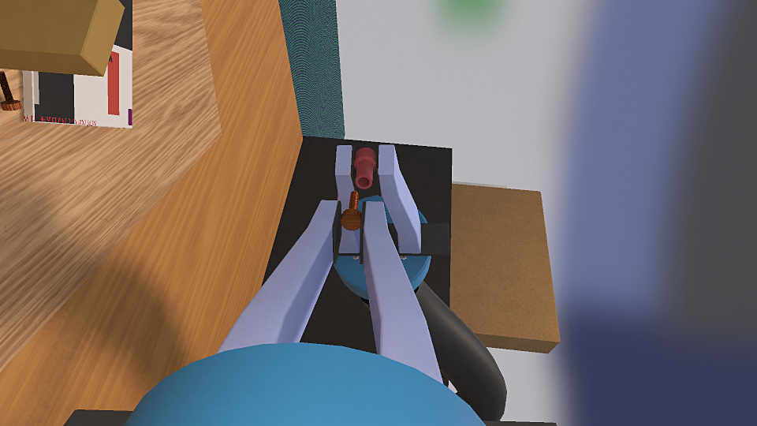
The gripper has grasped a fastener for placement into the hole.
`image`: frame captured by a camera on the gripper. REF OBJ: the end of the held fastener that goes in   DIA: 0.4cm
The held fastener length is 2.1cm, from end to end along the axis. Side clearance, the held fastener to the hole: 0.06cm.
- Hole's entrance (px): (363, 182)
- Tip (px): (354, 194)
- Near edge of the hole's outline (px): (364, 177)
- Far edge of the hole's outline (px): (363, 186)
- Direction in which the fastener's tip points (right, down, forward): [0.02, -0.61, 0.80]
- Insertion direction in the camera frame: [0.02, -0.61, 0.80]
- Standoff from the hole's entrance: 0 mm
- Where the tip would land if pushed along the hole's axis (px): (354, 193)

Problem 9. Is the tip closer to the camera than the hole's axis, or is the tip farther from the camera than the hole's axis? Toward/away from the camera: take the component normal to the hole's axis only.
Farther

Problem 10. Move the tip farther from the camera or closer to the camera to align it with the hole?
Closer

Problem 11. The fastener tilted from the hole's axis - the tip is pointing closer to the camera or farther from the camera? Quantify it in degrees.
0.0°
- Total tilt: 0.2°
